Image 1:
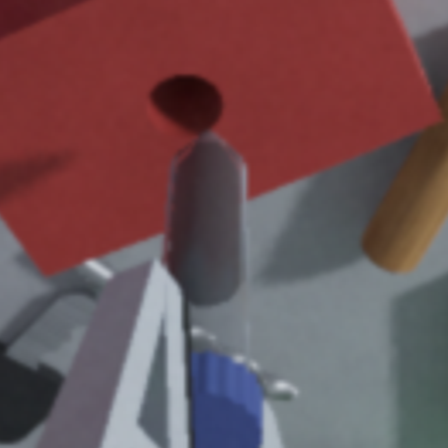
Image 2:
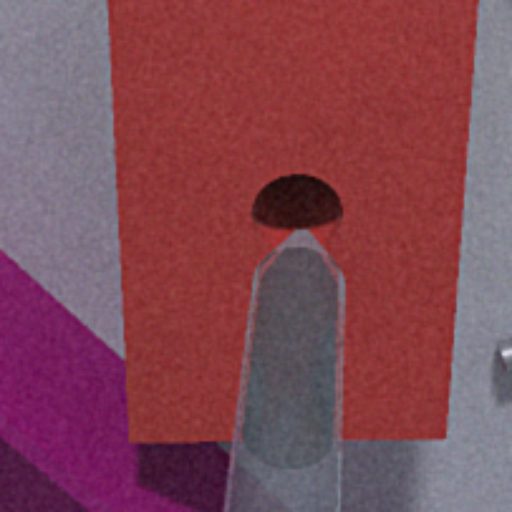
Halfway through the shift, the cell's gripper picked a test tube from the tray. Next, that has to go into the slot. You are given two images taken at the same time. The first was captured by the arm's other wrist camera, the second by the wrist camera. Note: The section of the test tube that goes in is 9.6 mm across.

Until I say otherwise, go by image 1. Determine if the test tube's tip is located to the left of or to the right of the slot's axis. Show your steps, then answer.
Tip at (208,138), slot at (184,106)
Gap along the axis ≈ 10.1 mm
Pushed straight in, it lands at (206,97)
Its miss has a component of 21.6 px to the right
Scale that way ≈ 7.16 px/mm
Offset = 21.6 / 7.16 = 3.0 mm
Final answer: right

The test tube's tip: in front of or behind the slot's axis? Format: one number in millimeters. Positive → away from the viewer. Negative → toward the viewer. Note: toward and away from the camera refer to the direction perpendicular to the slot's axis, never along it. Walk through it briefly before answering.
Image 1: tip at (208,138), slot at (184,106)
Image 2: tip at (302,238), slot at (297,213)
Let g be the gap along the axis, d the offset away from image 1's camera, and s the offset to the right in image 1
s ≈ 3.0 mm
In image 1 it looks 4.4 mm out along the axis: 0.55 g + 0.84 d - 0.01 s = 4.4
In image 2 it looks 0.3 mm across the axis (right is positive): 0.88 d + 0.48 s = 0.3
Solving: g = 10.0 mm, d = -1.3 mm
Final answer: -1.3

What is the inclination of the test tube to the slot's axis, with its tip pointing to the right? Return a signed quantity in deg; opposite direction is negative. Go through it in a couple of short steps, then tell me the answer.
Tip at (208,138)
50 mm back along its center line: (199,400)
If it were straight, that would be at (227,427)
The difference has a component of 27.4 px to the left
At about 10.54 px/mm, that's 27.4 / 10.54 = 2.6 mm
Its rear end leans asin(2.6 / 50) = 3° that way, so its tip points to the right
Final answer: 3

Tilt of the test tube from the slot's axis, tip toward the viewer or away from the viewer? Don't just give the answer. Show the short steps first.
Tip at (208,138)
50 mm back along its center line: (199,400)
If it were straight, that would be at (227,427)
The difference has a component of 26.6 px toward the viewer
At about 6.64 px/mm, that's 26.6 / 6.64 = 4.0 mm
Its rear end leans asin(4.0 / 50) = 5° that way, so its tip points away from the viewer
Final answer: away

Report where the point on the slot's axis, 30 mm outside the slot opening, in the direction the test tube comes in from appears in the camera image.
(189,243)

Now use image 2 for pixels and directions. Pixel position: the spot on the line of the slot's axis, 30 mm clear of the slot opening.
(312,381)

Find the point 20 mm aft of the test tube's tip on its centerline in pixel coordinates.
(293,356)

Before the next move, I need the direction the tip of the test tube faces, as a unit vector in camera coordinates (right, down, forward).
[0.09, -0.42, 0.91]

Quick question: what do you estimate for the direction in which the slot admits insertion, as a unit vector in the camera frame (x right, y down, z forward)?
[-0.01, -0.40, 0.92]

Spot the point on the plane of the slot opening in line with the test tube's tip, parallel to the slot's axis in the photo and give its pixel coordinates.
(297,189)
